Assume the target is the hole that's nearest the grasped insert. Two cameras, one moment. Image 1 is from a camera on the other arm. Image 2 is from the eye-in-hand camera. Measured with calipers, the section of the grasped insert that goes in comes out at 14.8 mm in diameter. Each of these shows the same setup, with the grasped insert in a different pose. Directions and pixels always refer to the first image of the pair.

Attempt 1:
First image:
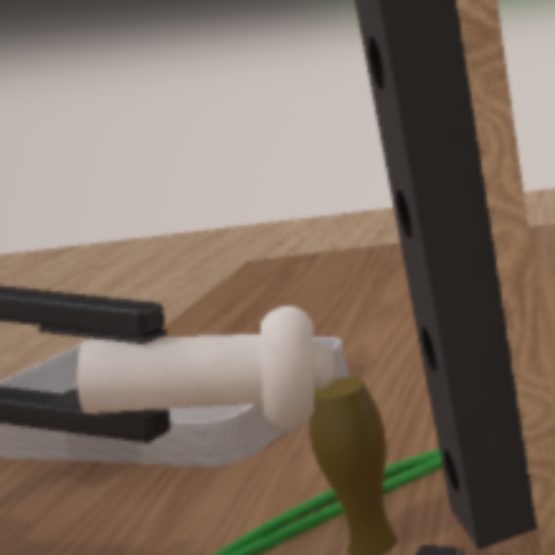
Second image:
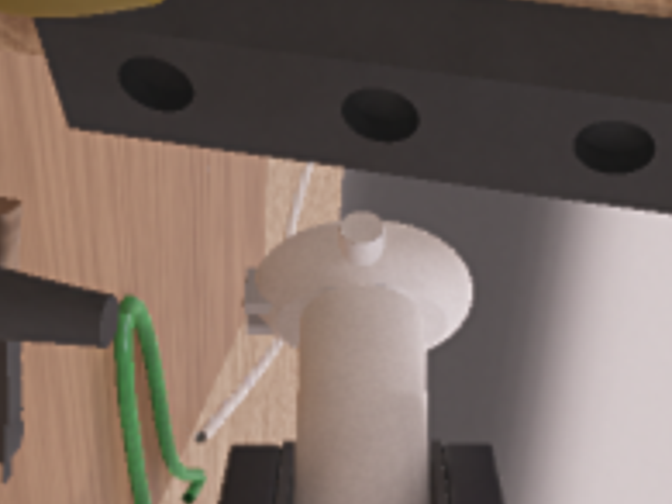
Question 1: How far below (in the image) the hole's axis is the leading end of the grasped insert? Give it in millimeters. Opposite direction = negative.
-2.6

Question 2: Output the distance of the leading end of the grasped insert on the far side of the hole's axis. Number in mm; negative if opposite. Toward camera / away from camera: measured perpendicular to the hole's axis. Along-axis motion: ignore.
+0.9

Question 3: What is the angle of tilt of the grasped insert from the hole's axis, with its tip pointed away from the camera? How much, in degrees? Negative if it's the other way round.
-3

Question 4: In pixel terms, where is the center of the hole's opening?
(429, 348)

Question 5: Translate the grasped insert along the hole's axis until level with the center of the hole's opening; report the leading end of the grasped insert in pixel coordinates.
(426, 341)

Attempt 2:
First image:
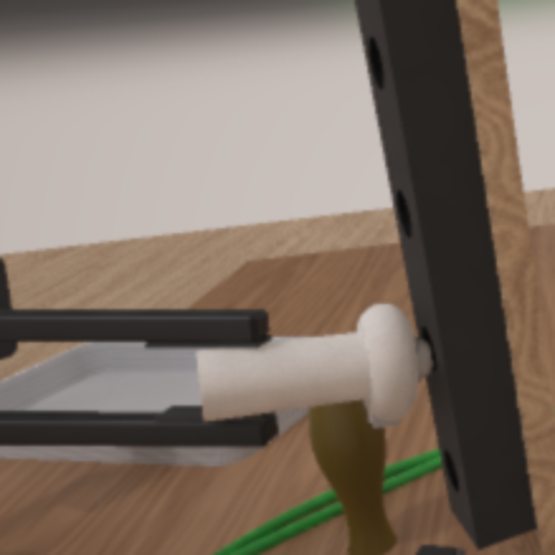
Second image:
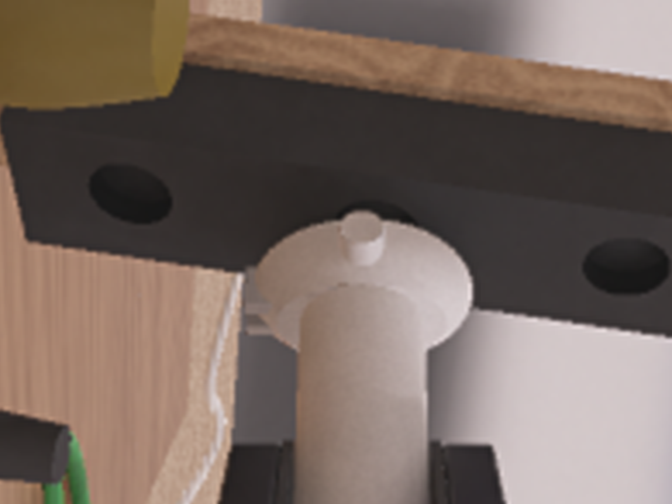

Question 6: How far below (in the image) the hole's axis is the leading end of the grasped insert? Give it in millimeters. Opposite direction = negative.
+2.5

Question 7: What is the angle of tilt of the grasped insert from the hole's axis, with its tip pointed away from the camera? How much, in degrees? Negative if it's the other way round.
+2

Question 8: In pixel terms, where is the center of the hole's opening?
(429, 348)

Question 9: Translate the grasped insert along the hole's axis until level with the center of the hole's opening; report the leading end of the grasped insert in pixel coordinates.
(430, 356)

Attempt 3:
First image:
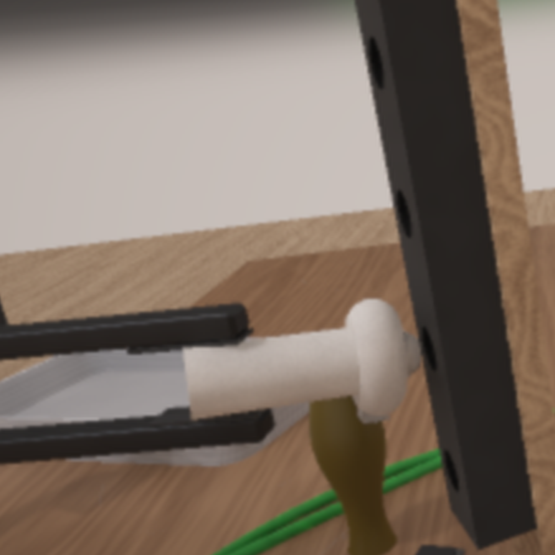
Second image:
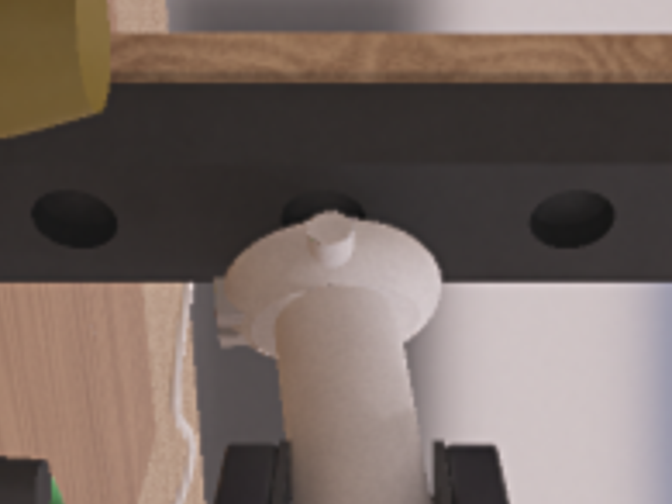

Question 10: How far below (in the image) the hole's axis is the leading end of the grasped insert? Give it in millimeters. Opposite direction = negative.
0.0

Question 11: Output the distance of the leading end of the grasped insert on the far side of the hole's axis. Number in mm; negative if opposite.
0.0

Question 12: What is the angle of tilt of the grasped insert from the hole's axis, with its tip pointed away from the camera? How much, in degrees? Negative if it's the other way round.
+3

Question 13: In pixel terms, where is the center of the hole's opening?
(429, 348)

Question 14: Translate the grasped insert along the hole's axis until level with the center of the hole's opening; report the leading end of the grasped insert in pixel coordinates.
(429, 348)

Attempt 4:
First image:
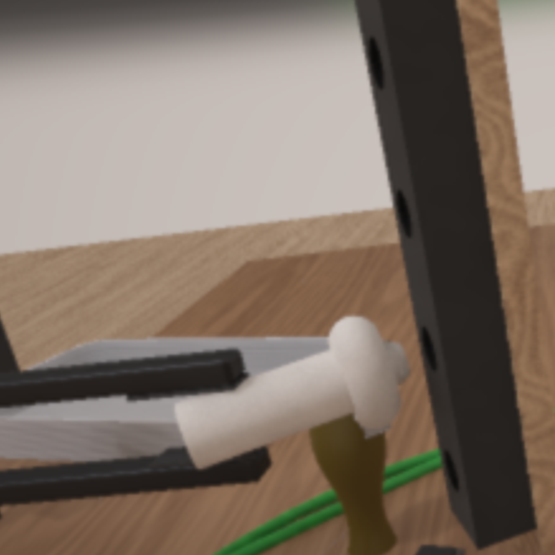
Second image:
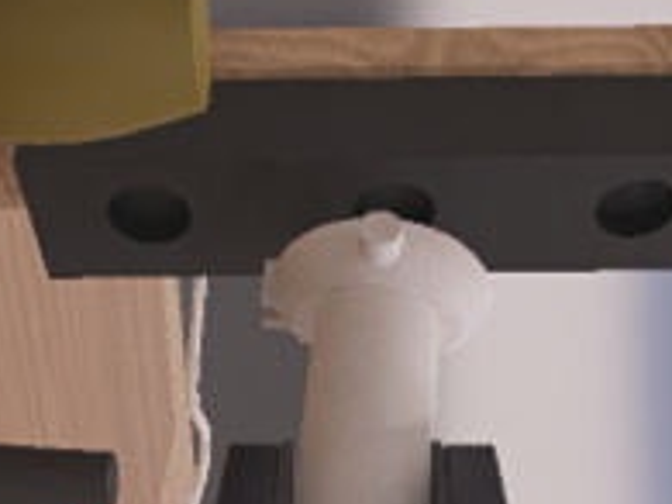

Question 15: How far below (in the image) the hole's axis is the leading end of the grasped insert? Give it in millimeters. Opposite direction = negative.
+1.0

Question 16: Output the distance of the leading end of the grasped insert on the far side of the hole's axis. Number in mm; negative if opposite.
+2.8

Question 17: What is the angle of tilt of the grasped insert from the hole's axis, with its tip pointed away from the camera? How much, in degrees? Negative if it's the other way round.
-2

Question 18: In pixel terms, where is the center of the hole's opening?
(429, 348)

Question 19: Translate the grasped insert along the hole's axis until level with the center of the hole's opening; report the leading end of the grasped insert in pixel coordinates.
(428, 352)

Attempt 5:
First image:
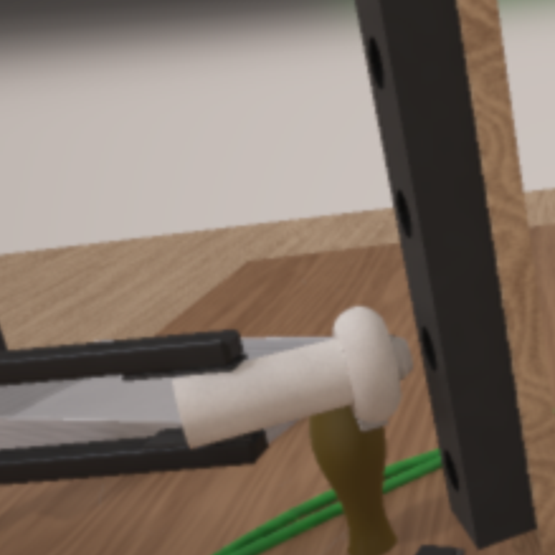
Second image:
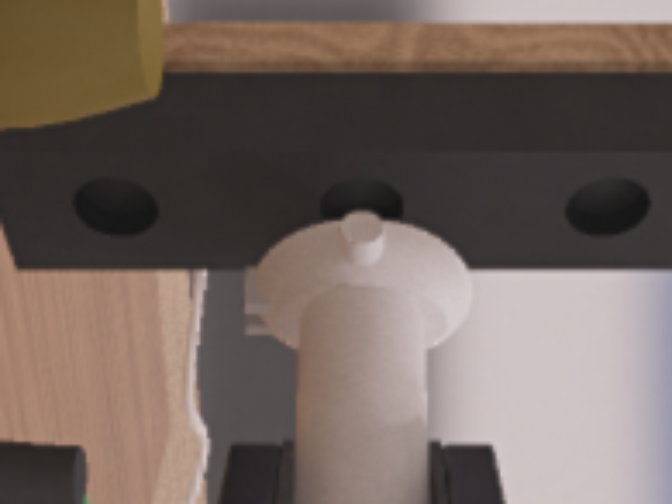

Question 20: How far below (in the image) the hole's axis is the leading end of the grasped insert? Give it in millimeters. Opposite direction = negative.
0.0

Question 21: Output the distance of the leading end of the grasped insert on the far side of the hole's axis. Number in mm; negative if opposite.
0.0

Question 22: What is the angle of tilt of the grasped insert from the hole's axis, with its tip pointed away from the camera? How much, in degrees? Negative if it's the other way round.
0

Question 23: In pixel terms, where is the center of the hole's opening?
(429, 348)

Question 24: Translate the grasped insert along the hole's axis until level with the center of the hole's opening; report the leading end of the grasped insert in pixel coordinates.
(429, 348)

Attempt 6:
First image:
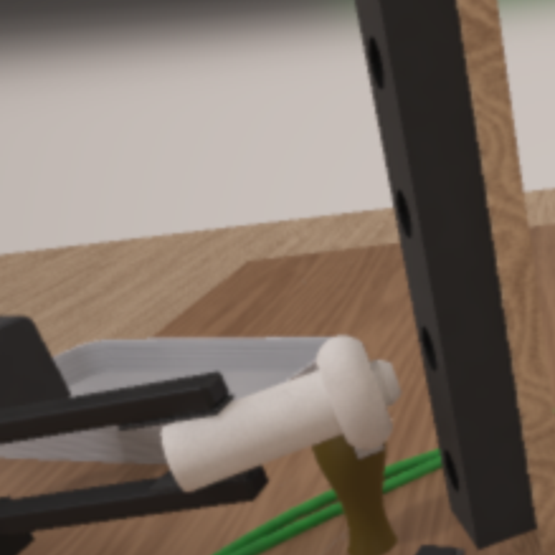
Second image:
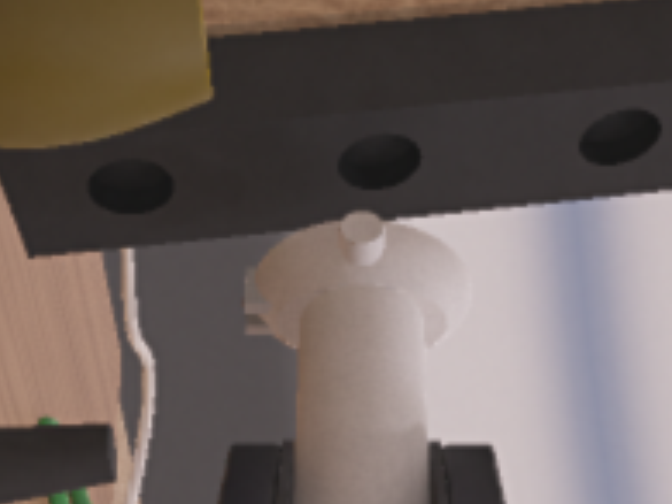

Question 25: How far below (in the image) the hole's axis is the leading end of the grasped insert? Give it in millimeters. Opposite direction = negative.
+6.1

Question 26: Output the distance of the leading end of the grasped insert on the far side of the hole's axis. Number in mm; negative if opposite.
-2.3

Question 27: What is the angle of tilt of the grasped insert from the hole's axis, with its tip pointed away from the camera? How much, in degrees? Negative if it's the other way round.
-8

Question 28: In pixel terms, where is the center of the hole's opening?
(429, 348)

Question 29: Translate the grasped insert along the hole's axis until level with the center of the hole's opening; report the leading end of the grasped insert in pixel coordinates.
(435, 367)
